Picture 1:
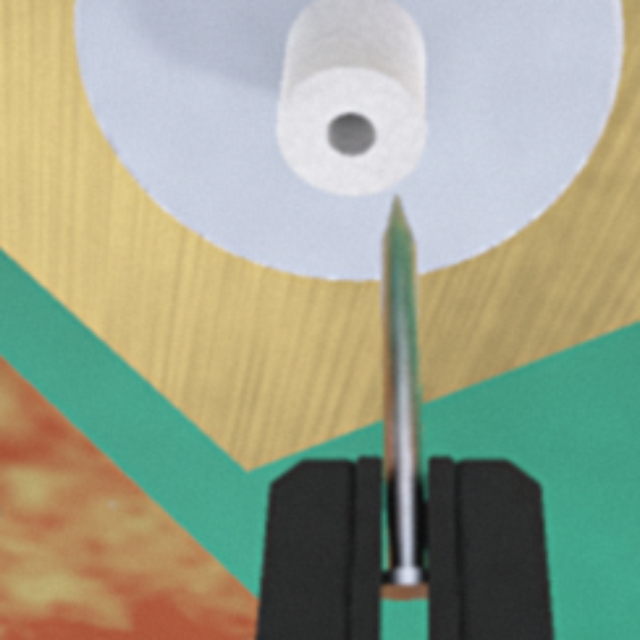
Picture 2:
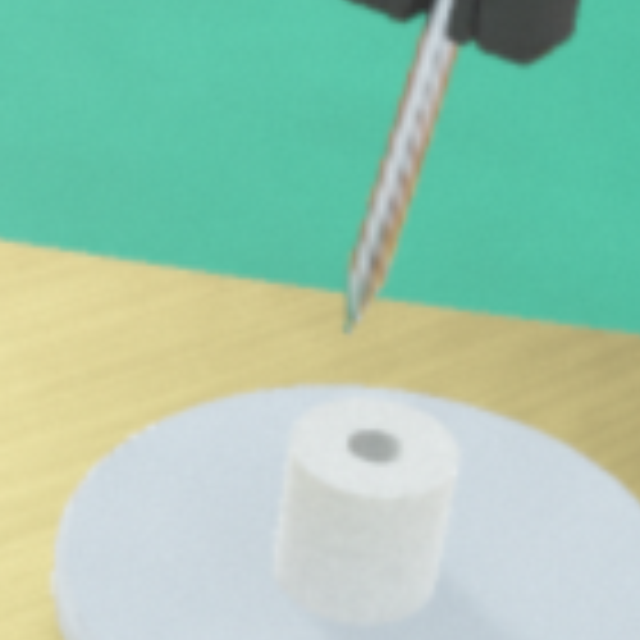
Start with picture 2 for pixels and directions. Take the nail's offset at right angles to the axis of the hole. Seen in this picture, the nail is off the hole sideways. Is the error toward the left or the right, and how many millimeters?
Toward the left, 2.9 mm

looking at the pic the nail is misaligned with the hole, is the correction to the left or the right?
to the right

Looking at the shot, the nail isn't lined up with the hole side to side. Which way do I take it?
Right

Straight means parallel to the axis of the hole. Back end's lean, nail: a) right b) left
a

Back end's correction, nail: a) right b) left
b

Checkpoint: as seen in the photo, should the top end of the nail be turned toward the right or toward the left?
left

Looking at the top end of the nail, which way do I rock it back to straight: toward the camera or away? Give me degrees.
Toward the camera, 20°

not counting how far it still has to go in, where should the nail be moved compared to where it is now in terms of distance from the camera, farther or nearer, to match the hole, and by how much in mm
nearer, 1.8 mm

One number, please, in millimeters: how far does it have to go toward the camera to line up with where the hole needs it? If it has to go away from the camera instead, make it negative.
+1.8 mm

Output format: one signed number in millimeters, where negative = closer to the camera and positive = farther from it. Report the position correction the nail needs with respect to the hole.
-1.8
